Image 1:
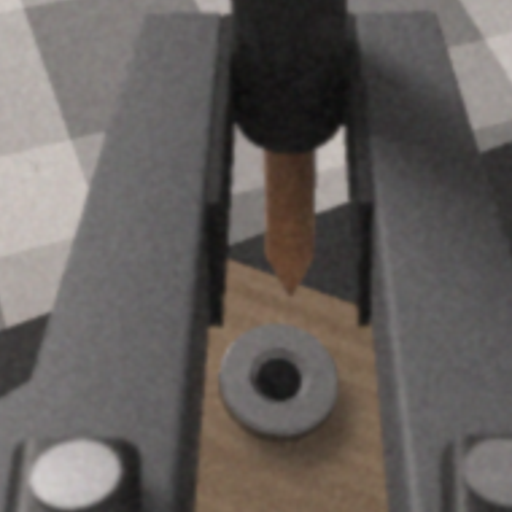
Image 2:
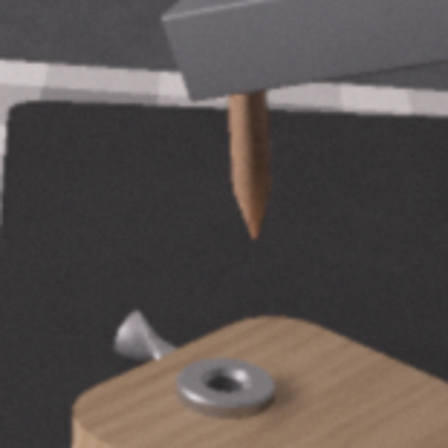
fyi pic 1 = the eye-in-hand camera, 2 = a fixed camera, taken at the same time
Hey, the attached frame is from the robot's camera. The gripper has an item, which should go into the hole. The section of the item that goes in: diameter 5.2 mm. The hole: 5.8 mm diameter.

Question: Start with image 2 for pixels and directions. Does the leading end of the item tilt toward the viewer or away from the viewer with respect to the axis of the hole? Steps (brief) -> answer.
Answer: If it were straight, the item would be seen about 66° from end-on
It's seen about 61° from end-on
Its top leans 66 - 61 = 5° toward the viewer, so its leading end points away from the viewer
So: Away
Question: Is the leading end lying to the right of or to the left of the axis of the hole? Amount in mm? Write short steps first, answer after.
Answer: Leading end at (255, 236), hole at (226, 380)
Gap along the axis ≈ 24.9 mm
Pushed straight in, it lands at (240, 390)
Its miss has a component of 15.3 px to the right
Scale that way ≈ 6.7 px/mm
Offset = 15.3 / 6.7 = 2.3 mm
So: 2.3 mm right
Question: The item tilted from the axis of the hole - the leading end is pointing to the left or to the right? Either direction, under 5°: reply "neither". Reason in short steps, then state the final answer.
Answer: Leading end at (255, 236)
10 mm back along its center line: (251, 172)
If it were straight, that would be at (261, 169)
The difference has a component of 9.1 px to the left
At about 7.3 px/mm, that's 9.1 / 7.3 = 1.2 mm
Its top leans asin(1.2 / 10) = 7° that way, so its leading end points to the right
So: Right
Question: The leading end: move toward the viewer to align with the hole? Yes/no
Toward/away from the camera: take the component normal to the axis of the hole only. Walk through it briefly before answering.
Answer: Image 2: leading end at (255, 236), hole at (226, 380)
Image 1: leading end at (290, 294), hole at (280, 375)
Let g be the gap along the axis, d the offset away from image 2's camera, and s the offset to the right in image 2
s ≈ 2.3 mm
In image 2 it looks 20.5 mm out along the axis: 0.88 g + 0.48 d = 20.5
In image 1 it looks -1.1 mm across the axis (right is positive): 0.84 d + 0.54 s = -1.1
Solving: g = 24.8 mm, d = -2.8 mm
So: No
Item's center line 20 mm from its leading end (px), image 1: (289, 173)
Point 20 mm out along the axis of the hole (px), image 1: (301, 293)
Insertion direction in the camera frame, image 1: [-0.12, 0.68, 0.72]
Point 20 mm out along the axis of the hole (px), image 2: (236, 258)
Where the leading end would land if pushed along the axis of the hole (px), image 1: (264, 398)
